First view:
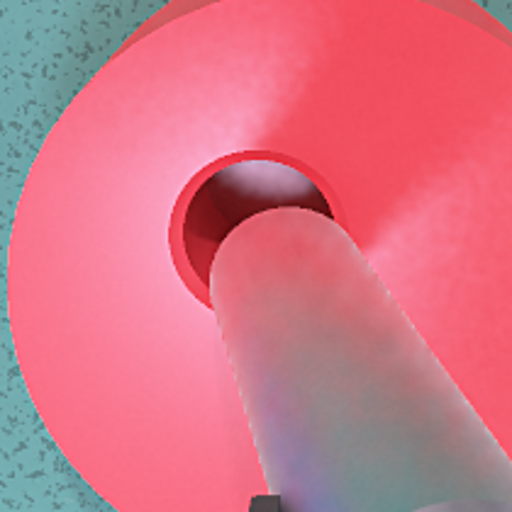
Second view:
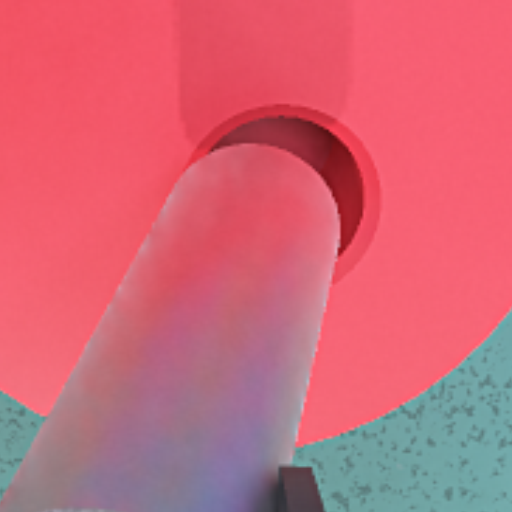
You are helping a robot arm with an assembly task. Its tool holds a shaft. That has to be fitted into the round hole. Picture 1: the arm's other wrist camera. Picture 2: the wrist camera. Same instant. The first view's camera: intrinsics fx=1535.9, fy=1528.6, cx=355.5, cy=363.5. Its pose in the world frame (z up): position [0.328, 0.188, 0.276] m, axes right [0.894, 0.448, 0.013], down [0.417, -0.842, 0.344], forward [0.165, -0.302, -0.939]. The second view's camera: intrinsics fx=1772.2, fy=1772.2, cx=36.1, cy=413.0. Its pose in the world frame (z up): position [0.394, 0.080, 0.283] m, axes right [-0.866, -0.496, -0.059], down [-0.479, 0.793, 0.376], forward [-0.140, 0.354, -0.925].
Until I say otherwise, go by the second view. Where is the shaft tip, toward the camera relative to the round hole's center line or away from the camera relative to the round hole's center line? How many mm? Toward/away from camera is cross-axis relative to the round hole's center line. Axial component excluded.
toward, 2.9 mm
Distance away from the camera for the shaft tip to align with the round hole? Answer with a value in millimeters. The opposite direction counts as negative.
2.9
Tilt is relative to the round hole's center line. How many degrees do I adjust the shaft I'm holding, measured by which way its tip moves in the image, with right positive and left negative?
-9°
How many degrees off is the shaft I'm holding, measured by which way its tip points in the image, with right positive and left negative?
9°
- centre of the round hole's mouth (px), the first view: (258,238)
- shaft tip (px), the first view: (287,283)
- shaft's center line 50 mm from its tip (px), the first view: (345,401)
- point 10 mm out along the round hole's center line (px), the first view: (255,256)
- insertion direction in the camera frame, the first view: [-0.01, -0.34, 0.94]
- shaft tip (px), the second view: (250,230)
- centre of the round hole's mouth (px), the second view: (278,205)
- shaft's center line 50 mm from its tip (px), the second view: (195,375)
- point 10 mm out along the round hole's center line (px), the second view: (283,225)
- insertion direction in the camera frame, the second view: [0.06, -0.38, 0.92]
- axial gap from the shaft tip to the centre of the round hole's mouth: 18.6 mm
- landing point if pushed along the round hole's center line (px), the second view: (243,191)
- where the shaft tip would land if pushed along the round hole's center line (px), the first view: (290,248)
